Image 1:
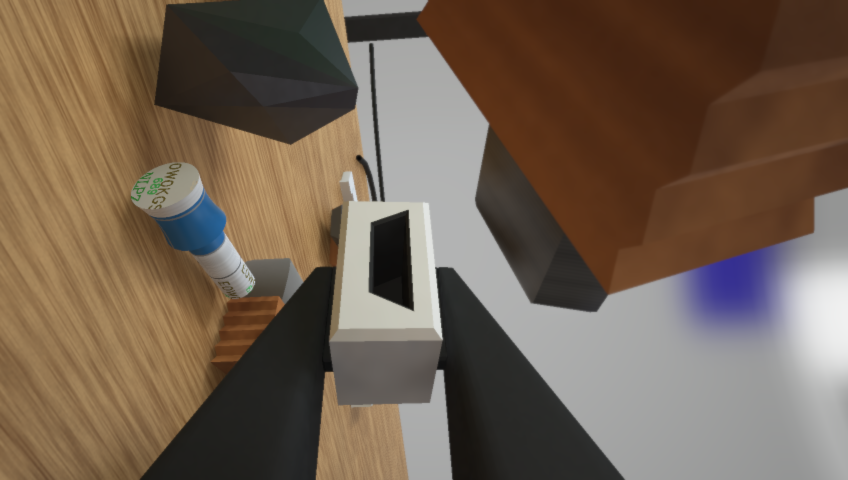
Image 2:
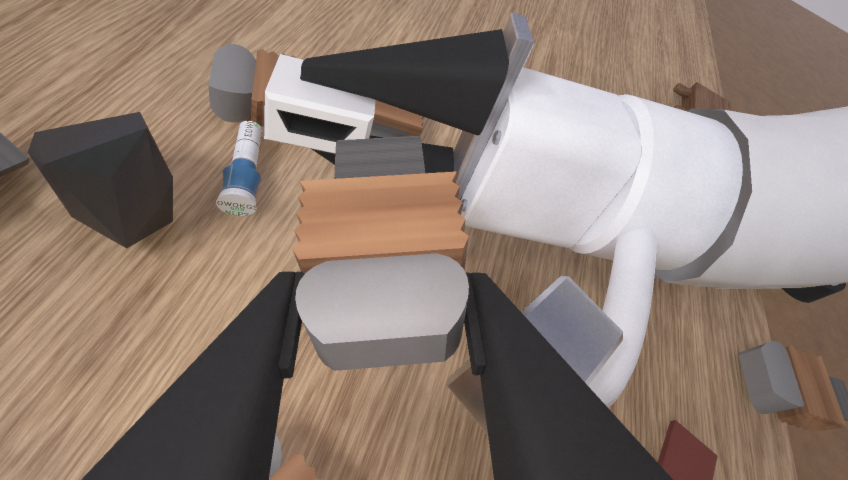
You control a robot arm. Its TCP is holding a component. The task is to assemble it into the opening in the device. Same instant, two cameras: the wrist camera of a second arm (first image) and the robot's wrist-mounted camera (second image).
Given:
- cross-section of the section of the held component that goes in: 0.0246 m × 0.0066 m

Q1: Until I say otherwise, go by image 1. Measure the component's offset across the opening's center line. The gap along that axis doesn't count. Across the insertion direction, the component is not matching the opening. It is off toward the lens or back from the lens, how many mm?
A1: Toward the lens, 16.6 mm.
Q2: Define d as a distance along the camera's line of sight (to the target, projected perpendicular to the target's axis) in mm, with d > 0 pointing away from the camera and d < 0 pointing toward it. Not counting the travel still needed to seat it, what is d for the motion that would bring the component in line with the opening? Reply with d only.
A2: 16.6
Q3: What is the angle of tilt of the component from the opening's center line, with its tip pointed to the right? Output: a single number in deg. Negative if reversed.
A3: 1
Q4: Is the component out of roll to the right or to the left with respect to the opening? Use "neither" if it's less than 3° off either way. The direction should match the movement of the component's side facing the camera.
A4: Right
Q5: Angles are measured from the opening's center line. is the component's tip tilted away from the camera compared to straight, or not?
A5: yes
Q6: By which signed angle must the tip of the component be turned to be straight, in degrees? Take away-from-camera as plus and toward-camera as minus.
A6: -5°
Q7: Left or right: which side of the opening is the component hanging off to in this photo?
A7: right
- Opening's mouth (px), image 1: (390, 254)
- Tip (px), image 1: (522, 245)
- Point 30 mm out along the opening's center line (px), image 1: (395, 123)
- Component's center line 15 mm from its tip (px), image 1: (552, 158)
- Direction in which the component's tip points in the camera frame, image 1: [-0.04, 0.63, 0.78]
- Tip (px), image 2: (379, 146)
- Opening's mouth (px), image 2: (316, 128)
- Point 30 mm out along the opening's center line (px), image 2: (302, 185)
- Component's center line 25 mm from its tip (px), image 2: (381, 209)
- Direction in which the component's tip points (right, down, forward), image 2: [-0.09, -0.79, 0.61]
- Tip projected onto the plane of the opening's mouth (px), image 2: (383, 100)
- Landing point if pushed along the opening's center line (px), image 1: (488, 343)
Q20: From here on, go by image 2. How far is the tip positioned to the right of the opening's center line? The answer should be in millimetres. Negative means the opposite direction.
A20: 20.6
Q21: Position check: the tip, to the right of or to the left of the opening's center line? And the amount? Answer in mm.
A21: 20.6 mm right
